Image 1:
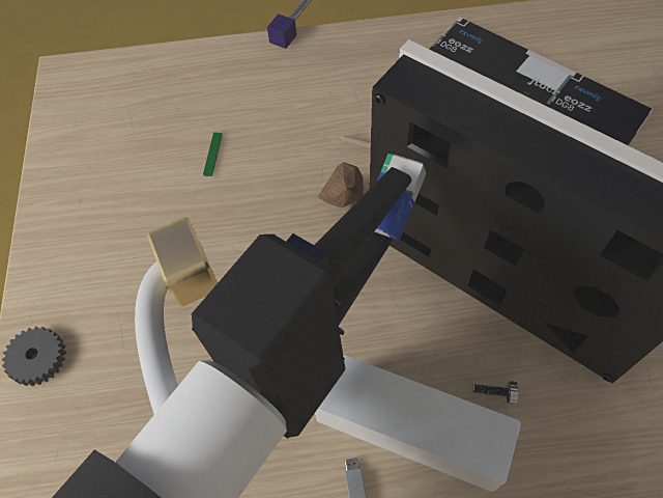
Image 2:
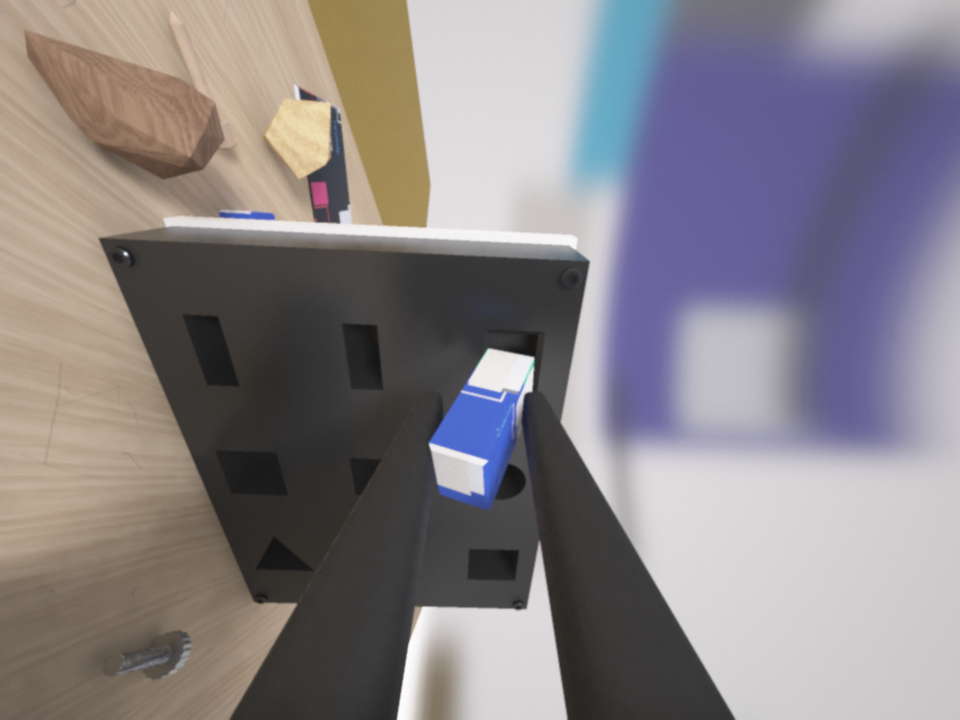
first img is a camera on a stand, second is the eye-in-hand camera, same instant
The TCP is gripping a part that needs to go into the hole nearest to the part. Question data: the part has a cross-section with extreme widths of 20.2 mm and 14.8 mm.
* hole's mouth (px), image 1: (428, 145)
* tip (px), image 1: (408, 161)
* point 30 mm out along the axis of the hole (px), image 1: (397, 181)
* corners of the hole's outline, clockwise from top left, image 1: (412, 125), (448, 145), (444, 164), (410, 145)
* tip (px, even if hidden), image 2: (511, 376)
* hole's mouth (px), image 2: (511, 364)
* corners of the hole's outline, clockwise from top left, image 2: (490, 334), (539, 337), (532, 391), (486, 389)
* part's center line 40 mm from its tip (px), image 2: (461, 476)
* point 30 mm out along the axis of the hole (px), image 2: (519, 412)
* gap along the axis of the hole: 14.8 mm
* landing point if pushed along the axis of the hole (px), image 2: (508, 355)
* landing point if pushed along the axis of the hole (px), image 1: (422, 144)
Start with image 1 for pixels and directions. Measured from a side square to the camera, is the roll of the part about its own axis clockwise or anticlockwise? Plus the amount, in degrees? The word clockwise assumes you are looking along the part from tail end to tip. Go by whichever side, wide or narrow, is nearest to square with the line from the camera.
anticlockwise, 15 degrees
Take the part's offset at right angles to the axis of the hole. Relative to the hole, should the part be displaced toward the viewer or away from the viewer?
Toward the viewer
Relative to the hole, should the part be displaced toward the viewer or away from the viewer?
Toward the viewer
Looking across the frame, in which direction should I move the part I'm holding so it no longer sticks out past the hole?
To the right.
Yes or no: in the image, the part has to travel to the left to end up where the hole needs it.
No
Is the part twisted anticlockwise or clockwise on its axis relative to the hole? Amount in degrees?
anticlockwise, 3 degrees
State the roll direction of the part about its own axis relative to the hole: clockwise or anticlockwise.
anticlockwise
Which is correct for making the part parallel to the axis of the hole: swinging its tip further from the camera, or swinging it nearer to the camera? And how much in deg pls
further, 16 degrees
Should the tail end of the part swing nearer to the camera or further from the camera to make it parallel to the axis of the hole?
nearer
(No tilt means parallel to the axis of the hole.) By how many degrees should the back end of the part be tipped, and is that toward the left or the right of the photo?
18°, toward the left.
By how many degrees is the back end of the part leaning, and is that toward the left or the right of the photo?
18°, toward the right.
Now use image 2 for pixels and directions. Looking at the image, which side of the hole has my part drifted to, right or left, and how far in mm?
Left, 0.9 mm
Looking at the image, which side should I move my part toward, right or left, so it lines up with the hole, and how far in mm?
Right, 0.9 mm
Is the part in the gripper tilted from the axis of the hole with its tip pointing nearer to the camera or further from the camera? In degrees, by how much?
nearer, 8 degrees
